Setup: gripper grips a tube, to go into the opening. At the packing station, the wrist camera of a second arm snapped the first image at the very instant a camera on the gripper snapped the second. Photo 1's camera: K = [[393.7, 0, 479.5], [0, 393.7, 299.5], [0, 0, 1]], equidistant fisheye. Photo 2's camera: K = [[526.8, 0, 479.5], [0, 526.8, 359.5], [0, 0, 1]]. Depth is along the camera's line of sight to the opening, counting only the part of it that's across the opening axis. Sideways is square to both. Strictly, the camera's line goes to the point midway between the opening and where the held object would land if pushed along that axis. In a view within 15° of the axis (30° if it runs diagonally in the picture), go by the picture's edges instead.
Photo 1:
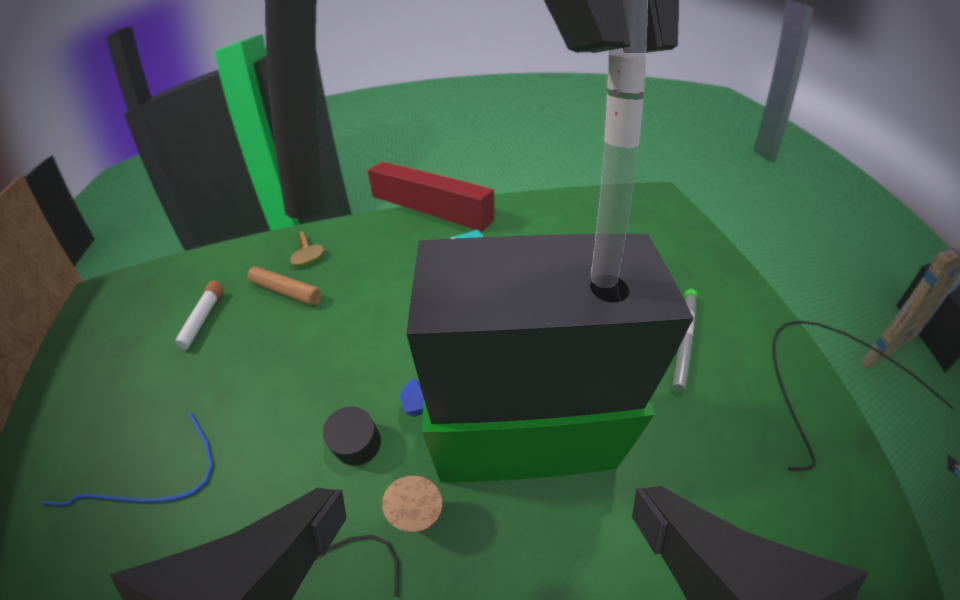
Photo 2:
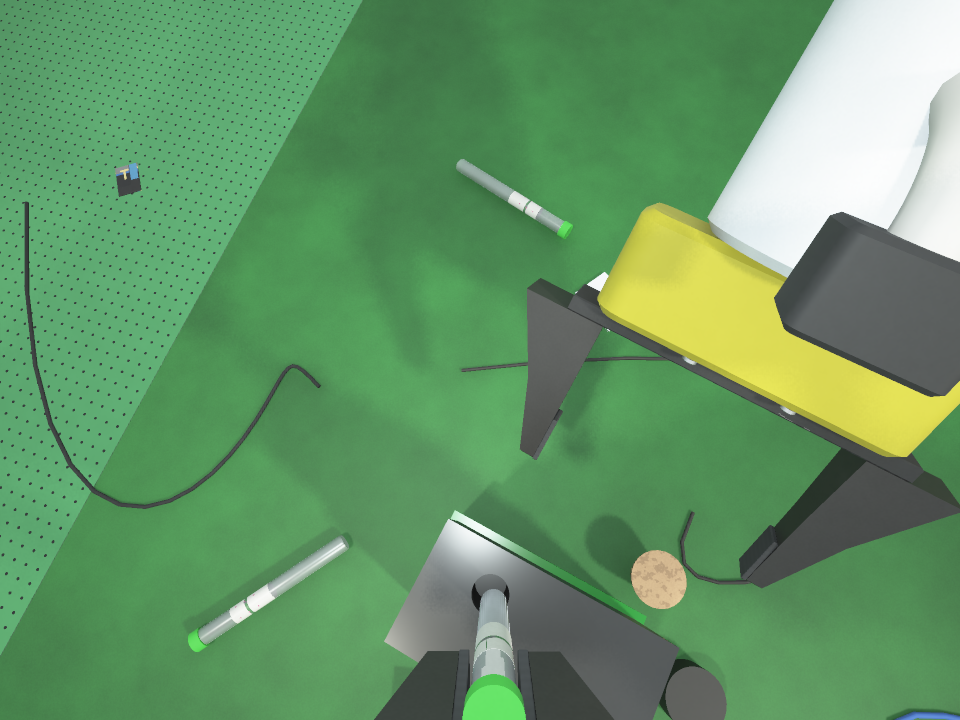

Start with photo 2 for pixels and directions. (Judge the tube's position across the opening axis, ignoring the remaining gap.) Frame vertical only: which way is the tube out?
Toward the bottom

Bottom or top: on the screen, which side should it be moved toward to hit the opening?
top

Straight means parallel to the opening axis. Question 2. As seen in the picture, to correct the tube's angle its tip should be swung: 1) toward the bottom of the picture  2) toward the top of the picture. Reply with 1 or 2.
1

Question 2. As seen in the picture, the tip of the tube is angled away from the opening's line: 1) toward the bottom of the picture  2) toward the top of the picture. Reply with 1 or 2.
2
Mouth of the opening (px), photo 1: (609, 288)
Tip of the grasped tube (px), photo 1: (603, 280)
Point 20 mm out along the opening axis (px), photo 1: (622, 235)
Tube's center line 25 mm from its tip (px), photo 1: (614, 207)
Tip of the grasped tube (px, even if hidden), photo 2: (493, 602)
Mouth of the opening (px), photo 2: (490, 594)
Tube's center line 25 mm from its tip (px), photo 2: (493, 621)
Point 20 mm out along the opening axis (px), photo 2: (490, 602)
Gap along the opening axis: 2.1 mm
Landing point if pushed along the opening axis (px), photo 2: (493, 601)
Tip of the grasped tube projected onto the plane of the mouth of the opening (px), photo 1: (602, 285)

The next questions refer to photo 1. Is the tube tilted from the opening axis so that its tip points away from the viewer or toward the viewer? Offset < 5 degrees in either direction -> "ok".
ok
